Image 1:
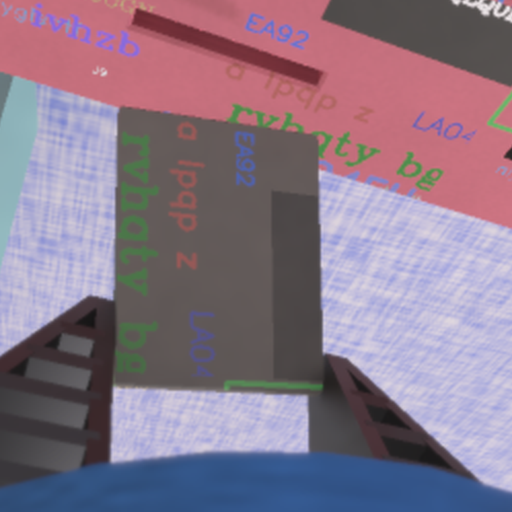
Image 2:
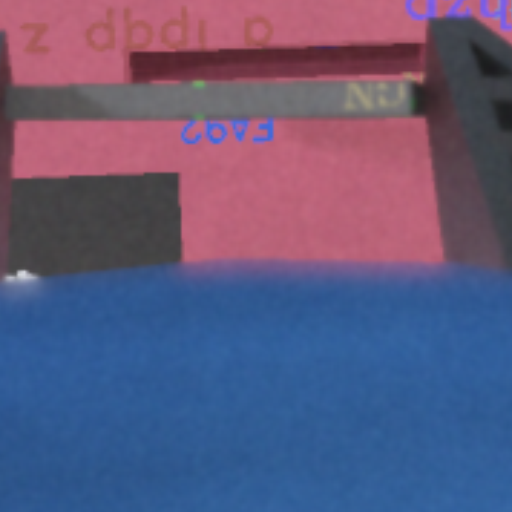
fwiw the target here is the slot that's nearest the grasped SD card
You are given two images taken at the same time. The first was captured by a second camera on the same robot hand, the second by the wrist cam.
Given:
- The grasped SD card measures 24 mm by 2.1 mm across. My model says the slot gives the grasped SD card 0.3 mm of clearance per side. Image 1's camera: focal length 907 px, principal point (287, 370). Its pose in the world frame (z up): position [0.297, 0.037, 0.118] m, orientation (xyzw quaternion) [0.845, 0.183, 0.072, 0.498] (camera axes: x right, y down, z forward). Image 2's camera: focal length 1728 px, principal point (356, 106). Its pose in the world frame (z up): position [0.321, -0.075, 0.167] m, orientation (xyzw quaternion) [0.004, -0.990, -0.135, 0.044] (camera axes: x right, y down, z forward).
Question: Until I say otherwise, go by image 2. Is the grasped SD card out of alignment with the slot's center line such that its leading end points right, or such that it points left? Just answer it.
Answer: Right

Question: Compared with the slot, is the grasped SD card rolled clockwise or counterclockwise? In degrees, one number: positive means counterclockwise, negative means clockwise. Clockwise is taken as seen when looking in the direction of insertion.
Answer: 0

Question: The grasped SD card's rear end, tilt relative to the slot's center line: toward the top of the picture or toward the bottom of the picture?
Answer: Up

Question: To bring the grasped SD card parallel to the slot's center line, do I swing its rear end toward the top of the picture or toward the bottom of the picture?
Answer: Down

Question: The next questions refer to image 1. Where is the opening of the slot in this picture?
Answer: (229, 51)

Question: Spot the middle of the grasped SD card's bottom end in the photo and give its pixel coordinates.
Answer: (220, 123)

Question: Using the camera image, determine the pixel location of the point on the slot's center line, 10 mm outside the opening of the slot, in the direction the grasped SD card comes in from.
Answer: (221, 109)

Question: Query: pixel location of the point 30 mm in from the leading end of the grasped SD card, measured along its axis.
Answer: (221, 373)

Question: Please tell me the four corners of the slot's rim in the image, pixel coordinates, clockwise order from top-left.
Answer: (135, 10), (324, 74), (316, 88), (130, 27)

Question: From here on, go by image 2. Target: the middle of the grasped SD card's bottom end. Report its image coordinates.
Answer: (285, 105)

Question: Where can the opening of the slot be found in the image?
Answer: (279, 64)

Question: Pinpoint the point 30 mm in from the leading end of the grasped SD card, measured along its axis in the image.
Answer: (210, 101)

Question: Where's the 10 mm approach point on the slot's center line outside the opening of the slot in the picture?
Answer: (284, 96)

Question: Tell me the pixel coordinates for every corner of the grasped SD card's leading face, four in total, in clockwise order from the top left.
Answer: (129, 93), (443, 90), (444, 118), (130, 121)

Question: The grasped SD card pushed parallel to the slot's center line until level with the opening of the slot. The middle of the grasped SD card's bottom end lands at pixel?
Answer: (278, 65)

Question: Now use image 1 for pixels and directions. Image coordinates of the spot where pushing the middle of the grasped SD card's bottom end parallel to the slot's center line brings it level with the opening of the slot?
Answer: (230, 50)

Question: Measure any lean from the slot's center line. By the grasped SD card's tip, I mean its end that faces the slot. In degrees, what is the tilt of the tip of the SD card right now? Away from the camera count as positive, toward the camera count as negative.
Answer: -18°

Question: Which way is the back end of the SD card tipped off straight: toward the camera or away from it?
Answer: The back end is tipped away from the camera.
